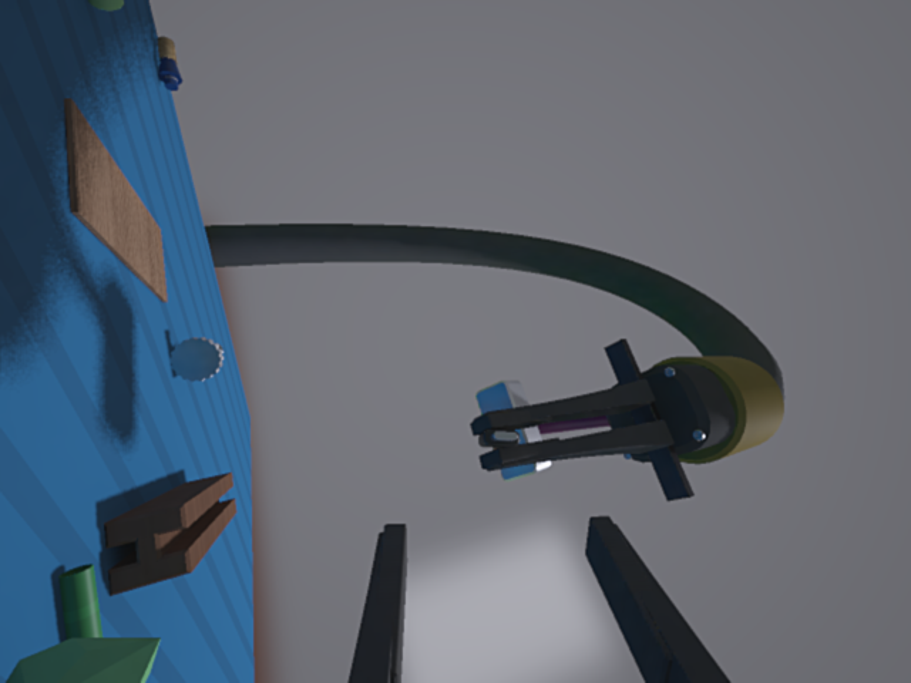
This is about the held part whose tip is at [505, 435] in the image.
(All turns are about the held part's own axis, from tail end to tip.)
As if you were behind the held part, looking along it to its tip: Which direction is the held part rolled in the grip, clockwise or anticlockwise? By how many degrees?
anticlockwise, 16°

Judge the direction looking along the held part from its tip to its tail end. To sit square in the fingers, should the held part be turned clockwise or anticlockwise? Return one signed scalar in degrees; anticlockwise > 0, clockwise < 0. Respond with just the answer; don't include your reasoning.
+16

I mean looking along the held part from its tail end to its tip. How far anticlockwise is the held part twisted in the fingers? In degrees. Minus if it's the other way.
+16

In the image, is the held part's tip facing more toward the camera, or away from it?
toward
